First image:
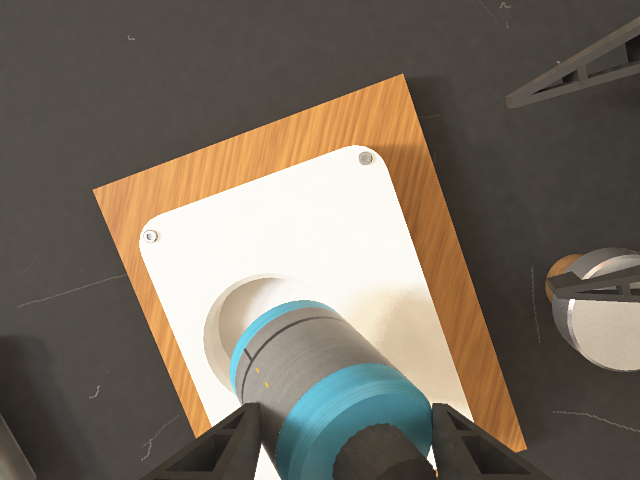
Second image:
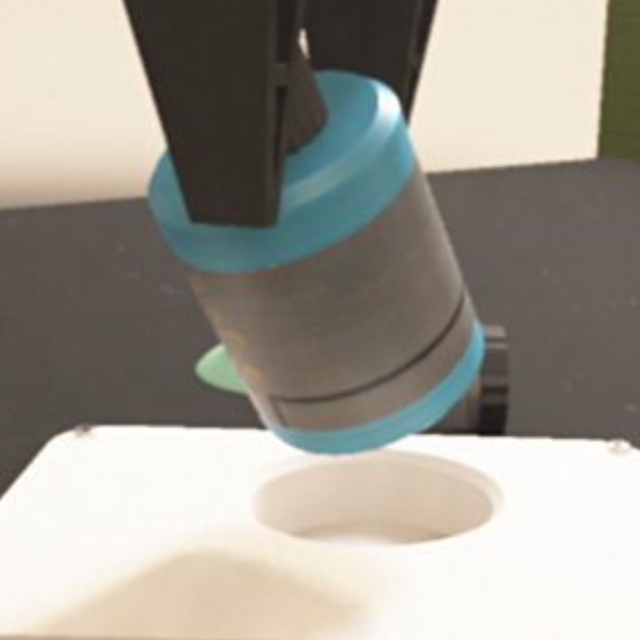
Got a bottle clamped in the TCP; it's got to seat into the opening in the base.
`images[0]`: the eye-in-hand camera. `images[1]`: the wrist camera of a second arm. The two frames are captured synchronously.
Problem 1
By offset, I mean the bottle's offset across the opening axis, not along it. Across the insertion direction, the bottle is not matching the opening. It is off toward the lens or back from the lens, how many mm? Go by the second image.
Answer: Toward the lens, 9.0 mm.
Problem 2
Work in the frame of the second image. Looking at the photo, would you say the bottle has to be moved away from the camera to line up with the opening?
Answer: Yes
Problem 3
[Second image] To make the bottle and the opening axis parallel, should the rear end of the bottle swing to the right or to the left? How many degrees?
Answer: 20.0° right
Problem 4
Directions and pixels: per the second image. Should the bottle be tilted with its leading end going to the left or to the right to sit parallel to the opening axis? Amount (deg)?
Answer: 20.0° left
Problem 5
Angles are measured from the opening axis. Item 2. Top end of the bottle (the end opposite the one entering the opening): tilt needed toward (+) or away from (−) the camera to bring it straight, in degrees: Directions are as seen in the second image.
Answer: -22.7°
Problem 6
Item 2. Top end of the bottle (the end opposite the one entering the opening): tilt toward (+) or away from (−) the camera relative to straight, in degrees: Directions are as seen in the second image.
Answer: 22.7°
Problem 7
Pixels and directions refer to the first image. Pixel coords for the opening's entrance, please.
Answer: (271, 340)
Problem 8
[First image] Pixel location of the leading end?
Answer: (289, 356)
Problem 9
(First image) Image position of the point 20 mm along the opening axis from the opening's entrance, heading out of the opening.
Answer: (263, 363)
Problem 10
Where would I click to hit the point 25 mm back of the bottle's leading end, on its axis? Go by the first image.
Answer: (327, 404)
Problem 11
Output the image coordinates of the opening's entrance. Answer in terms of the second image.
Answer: (371, 492)
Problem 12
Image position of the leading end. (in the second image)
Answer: (375, 380)
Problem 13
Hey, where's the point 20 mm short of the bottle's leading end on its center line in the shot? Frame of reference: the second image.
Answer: (332, 284)
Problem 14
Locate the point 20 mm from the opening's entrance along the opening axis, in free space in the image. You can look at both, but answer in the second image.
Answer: (374, 381)
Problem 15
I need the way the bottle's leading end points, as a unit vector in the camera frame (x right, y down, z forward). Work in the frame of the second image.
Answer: [0.29, 0.73, 0.61]
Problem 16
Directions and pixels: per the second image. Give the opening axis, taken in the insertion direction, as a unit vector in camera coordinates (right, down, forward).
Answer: [-0.04, 0.96, 0.29]
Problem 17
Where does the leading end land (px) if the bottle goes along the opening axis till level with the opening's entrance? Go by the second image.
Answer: (372, 512)
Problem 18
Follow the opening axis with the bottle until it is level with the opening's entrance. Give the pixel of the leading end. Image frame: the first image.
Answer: (296, 331)
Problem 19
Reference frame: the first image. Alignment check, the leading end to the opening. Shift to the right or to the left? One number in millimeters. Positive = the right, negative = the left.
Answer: -6.8
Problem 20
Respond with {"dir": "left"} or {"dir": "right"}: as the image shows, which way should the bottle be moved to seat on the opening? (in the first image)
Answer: {"dir": "left"}
